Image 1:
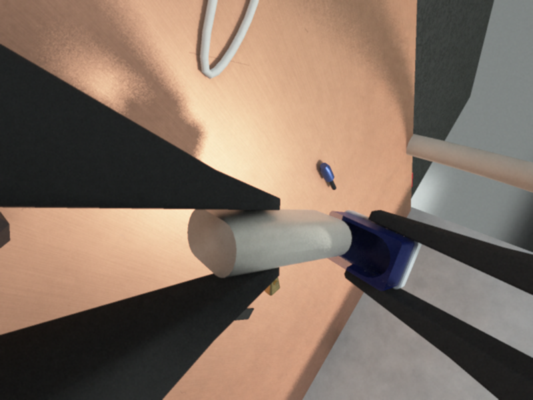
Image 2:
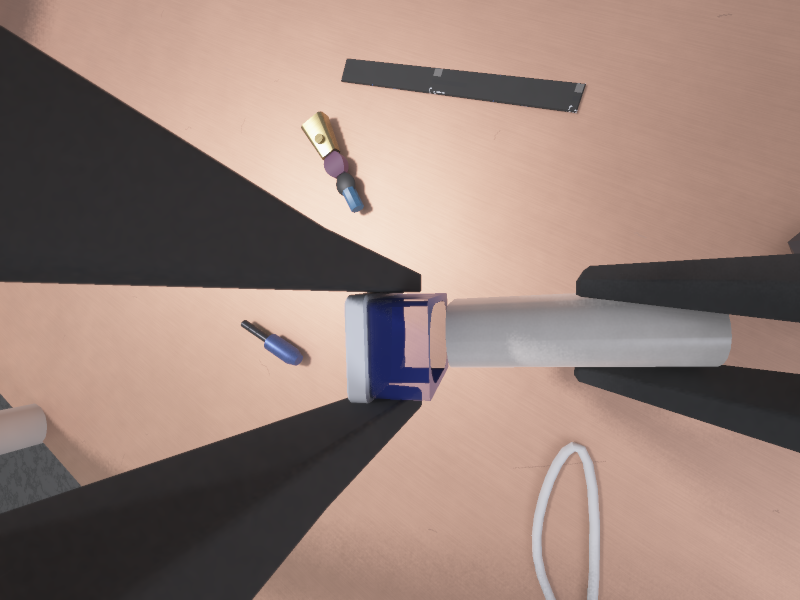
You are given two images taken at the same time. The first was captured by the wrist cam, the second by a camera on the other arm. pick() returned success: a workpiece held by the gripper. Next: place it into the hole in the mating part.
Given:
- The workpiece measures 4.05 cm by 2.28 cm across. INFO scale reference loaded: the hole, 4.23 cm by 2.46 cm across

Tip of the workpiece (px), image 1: (323, 231)
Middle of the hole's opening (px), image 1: (354, 247)
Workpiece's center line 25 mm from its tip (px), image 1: (296, 233)
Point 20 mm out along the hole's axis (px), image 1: (334, 249)
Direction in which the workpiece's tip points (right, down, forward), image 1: [0.74, 0.04, 0.68]
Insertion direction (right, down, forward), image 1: [0.74, 0.08, 0.67]
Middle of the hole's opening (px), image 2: (439, 338)
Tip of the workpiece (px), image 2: (453, 330)
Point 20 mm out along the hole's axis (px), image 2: (501, 339)
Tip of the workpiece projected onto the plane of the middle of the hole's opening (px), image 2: (447, 330)
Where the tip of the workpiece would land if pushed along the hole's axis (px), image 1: (325, 231)
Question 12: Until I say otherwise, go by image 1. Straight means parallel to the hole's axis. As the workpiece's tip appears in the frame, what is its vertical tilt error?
Tip tilted up
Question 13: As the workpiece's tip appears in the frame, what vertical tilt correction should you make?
Tip tilted down
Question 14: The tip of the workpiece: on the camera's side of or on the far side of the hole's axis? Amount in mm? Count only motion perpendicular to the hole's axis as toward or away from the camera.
20 mm to the far side
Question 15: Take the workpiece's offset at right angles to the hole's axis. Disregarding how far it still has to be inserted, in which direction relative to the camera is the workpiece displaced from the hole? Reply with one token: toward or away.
away
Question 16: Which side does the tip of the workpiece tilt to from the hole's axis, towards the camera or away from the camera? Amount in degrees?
0°
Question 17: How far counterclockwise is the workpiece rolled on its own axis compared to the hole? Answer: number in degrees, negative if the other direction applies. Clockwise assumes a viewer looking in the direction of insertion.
4
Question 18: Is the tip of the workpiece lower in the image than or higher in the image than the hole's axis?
Higher
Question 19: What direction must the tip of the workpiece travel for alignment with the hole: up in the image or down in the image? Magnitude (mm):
10 mm down
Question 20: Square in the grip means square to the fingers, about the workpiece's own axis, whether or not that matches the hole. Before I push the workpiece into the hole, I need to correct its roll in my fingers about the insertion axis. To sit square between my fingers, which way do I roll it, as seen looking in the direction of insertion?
Counterclockwise
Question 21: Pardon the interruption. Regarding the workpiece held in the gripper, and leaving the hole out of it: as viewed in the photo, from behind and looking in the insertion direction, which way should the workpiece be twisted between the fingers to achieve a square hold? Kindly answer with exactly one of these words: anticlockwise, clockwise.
anticlockwise
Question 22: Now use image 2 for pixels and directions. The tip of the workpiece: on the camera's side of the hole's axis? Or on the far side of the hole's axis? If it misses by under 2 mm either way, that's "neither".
Far side
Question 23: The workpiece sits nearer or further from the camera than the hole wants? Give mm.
Further, 22 mm.
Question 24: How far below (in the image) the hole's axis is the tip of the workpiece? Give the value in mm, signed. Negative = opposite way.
-3
